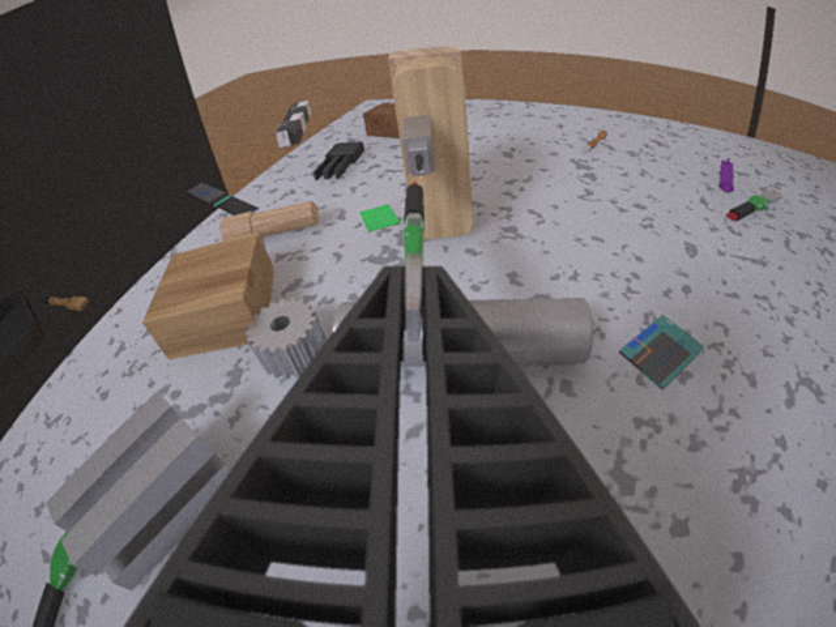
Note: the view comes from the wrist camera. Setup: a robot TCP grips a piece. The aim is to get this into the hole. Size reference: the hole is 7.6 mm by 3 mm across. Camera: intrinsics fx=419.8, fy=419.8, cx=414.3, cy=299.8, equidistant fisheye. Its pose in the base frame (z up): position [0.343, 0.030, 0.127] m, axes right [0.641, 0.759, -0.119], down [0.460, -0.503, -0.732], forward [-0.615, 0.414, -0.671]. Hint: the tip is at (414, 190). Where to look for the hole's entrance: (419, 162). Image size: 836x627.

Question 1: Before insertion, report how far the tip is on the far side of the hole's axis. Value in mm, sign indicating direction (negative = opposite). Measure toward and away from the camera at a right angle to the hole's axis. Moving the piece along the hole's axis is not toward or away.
8
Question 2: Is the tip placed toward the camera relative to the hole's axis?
No
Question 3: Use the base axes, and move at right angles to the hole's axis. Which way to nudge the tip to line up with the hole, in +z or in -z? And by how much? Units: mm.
+z, 8 mm
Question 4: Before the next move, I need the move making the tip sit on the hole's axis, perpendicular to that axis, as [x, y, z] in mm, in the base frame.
[1.8, 2.2, 8.0]
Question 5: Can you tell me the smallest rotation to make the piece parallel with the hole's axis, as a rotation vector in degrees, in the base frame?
[5, 6, 0]
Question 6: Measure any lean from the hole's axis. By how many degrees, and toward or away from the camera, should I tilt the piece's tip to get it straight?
8 degrees, toward the camera.
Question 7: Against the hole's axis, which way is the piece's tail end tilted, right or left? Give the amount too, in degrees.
0 degrees
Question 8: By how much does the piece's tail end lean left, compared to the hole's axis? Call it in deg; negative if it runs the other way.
0
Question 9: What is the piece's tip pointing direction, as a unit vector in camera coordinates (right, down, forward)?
[0.00, -0.56, 0.83]
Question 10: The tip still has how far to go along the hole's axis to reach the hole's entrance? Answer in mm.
7 mm
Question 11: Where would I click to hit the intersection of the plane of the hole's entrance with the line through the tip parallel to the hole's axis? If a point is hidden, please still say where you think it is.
(414, 182)
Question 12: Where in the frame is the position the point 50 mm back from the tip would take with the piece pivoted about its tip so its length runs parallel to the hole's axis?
(415, 273)
